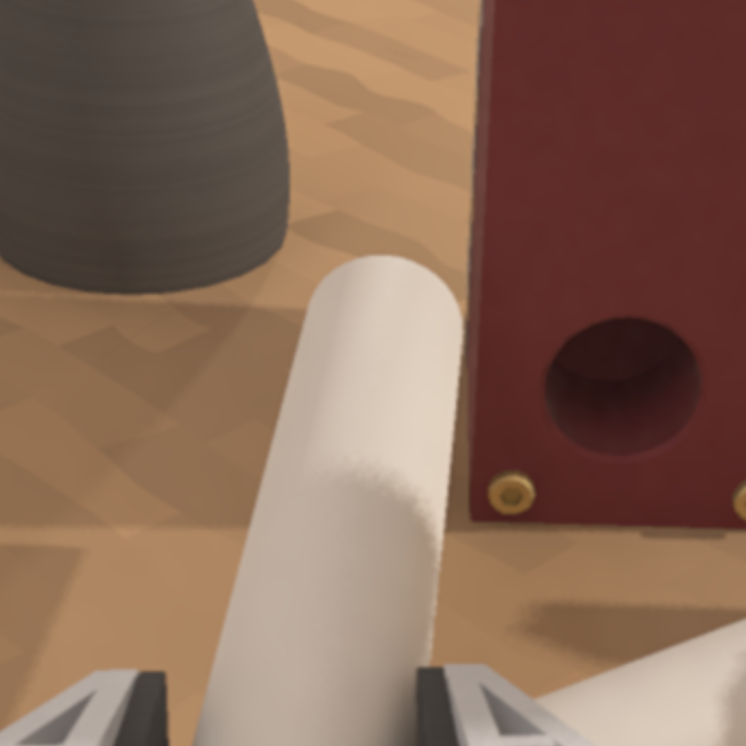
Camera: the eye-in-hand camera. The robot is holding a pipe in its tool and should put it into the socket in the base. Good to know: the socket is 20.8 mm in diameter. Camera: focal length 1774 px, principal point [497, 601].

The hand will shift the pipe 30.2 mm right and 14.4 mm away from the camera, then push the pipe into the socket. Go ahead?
No. Swing the pipe's rear end 2.8 deg right, pivoting on its tip. Then make that move, and push it straight in.
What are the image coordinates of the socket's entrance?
[623, 391]
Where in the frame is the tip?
[384, 328]
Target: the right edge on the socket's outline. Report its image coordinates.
[702, 386]
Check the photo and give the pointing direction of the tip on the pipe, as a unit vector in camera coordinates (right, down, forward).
[0.03, -0.57, 0.82]
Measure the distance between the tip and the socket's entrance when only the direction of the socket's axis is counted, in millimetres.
6.4 mm
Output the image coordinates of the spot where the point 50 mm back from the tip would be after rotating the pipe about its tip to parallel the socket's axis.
[369, 555]
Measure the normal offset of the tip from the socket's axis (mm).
33.4 mm
